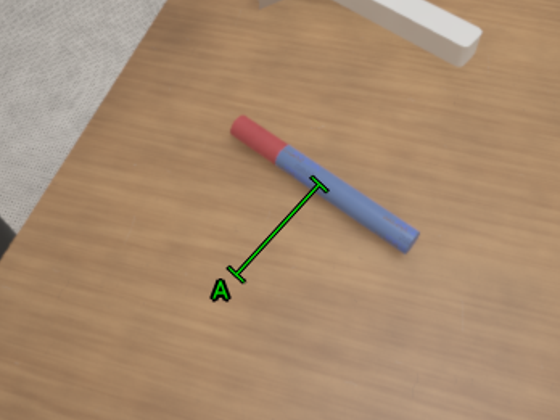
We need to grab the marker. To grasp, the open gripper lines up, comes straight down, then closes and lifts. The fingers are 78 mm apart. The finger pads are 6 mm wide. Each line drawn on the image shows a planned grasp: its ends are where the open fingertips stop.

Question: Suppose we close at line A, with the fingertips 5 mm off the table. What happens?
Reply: A finger hits the marker on the way in.
